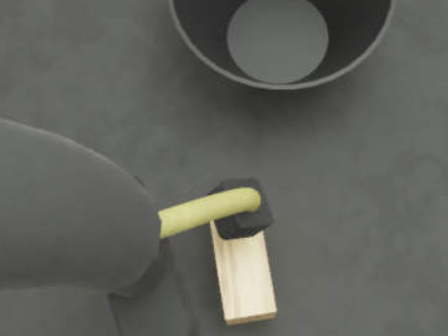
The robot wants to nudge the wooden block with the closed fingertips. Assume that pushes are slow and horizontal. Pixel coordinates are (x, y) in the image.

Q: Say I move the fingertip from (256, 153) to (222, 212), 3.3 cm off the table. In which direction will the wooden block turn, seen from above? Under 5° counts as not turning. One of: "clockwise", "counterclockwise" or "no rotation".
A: counterclockwise
